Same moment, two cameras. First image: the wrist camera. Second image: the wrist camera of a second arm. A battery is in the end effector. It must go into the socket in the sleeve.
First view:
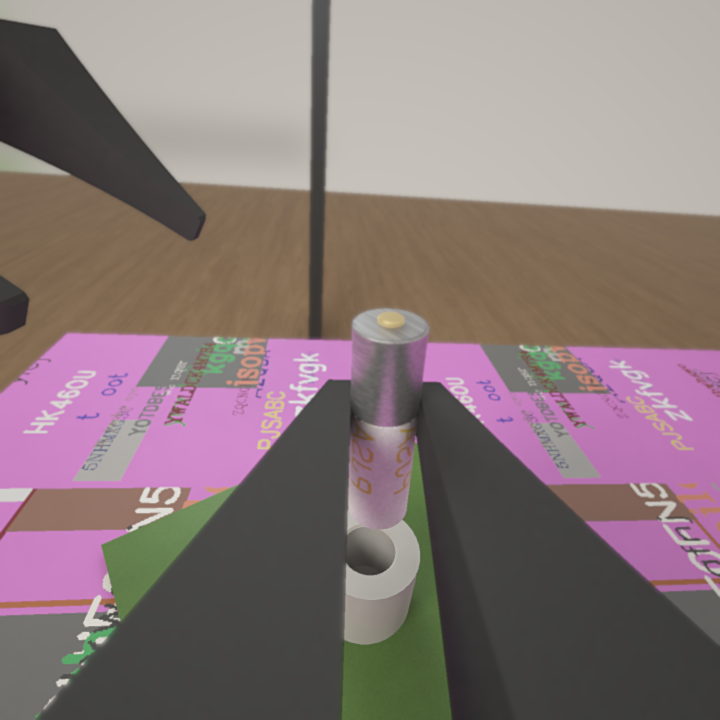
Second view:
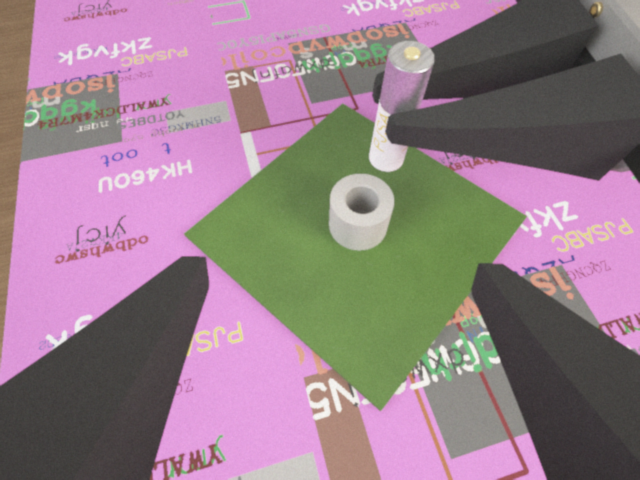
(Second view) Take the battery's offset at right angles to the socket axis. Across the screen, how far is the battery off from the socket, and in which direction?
7.1 mm to the right

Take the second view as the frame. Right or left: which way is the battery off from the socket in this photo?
It's off to the right.

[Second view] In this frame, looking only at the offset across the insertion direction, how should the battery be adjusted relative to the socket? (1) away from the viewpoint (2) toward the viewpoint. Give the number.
2

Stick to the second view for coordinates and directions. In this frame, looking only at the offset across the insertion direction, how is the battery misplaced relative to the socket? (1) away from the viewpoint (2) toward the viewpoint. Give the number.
1

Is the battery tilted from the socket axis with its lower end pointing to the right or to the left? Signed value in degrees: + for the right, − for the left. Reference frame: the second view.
-1

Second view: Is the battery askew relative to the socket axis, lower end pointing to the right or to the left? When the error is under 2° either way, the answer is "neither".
neither

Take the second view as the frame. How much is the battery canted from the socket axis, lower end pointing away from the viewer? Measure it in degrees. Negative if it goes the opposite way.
2
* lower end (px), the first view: (377, 505)
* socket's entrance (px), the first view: (368, 548)
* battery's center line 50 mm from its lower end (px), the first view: (390, 323)
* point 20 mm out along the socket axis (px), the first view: (374, 502)
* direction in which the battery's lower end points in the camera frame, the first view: [-0.03, 0.85, 0.52]
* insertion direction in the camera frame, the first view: [-0.07, 0.85, 0.52]
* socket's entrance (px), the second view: (362, 199)
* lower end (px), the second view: (386, 158)
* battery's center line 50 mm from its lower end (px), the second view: (411, 55)
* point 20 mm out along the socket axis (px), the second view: (366, 172)
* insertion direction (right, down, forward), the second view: [0.00, 0.49, 0.87]
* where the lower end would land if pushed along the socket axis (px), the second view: (377, 196)
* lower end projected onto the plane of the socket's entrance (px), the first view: (368, 572)
